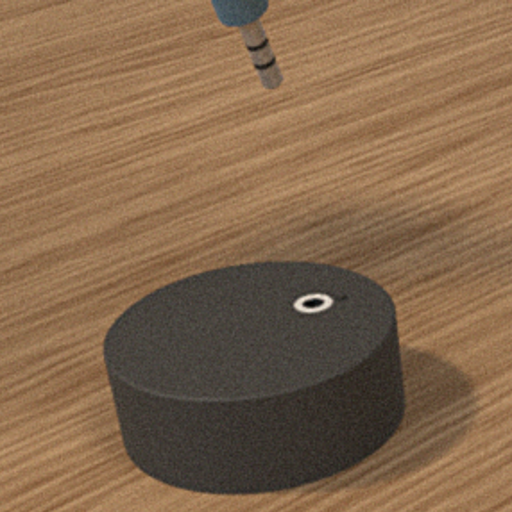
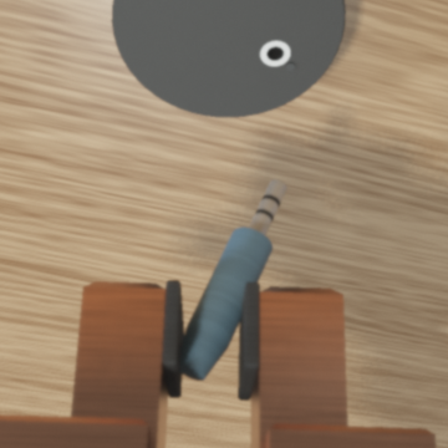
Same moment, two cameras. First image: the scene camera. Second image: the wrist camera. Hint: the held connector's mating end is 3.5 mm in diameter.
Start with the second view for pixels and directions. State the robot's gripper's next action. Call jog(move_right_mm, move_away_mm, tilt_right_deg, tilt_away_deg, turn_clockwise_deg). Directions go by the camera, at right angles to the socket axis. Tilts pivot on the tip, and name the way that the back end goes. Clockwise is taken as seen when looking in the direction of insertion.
jog(-0.2, 1.9, 21, 0, 0)
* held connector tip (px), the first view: (273, 84)
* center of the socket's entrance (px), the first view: (313, 303)
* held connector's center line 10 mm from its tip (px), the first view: (252, 31)
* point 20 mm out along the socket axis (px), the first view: (298, 193)
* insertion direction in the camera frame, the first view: [0.07, 0.85, 0.53]
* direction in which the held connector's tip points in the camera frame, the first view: [0.23, 0.61, 0.76]
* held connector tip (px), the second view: (279, 184)
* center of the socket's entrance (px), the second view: (275, 53)
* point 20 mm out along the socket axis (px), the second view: (276, 121)
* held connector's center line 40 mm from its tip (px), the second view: (195, 362)
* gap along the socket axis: 38.0 mm
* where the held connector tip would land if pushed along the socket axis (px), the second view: (276, 46)
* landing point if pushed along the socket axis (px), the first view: (304, 301)
